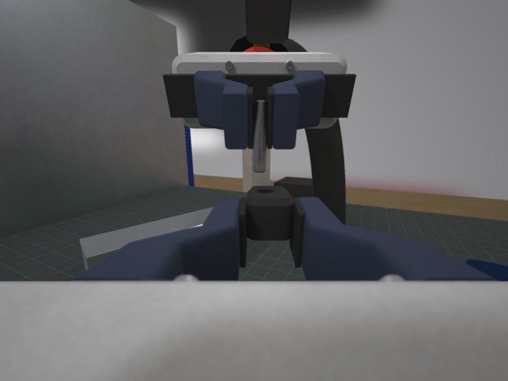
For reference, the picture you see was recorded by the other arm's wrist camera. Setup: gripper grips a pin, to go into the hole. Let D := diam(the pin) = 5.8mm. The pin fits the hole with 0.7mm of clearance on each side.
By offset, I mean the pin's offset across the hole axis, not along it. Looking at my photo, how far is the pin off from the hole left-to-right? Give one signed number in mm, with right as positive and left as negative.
-2.9 mm

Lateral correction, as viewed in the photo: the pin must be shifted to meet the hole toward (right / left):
Right

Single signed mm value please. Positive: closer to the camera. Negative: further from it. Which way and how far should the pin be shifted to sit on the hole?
3.9
